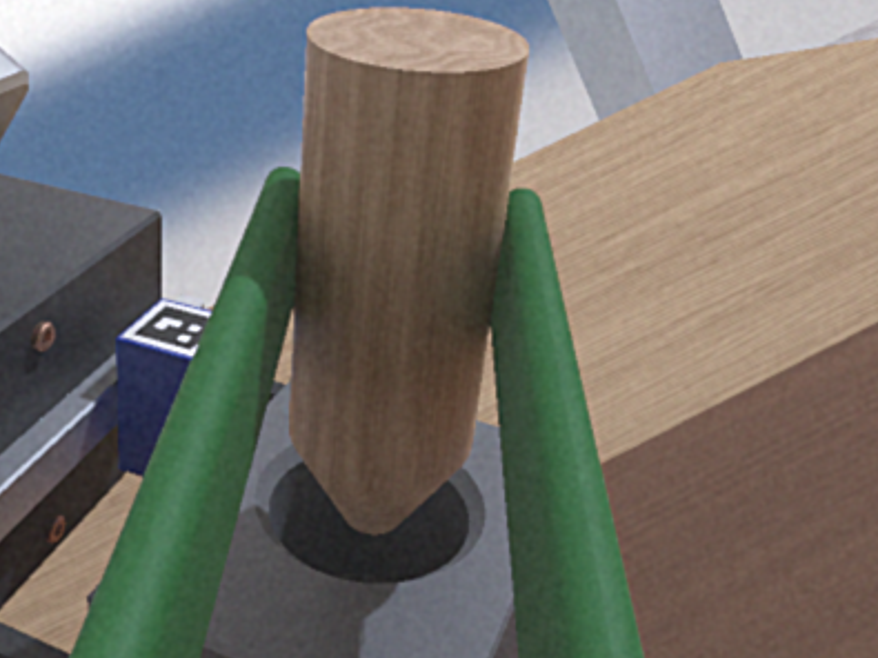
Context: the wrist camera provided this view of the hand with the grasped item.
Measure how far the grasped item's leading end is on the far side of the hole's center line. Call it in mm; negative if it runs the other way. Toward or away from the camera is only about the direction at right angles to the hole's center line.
-3.4

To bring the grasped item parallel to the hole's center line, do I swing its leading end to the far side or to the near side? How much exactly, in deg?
2 deg to the near side

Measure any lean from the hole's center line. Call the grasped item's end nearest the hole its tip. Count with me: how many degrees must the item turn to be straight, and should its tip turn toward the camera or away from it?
2 degrees, toward the camera.
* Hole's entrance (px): (369, 498)
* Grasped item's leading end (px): (372, 514)
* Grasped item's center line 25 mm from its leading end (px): (386, 361)
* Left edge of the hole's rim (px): (270, 488)
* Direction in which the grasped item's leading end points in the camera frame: [-0.06, 0.90, 0.43]

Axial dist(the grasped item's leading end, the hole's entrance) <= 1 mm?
Yes
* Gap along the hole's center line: 0.3 mm
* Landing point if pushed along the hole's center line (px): (372, 515)
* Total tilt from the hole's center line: 2 deg
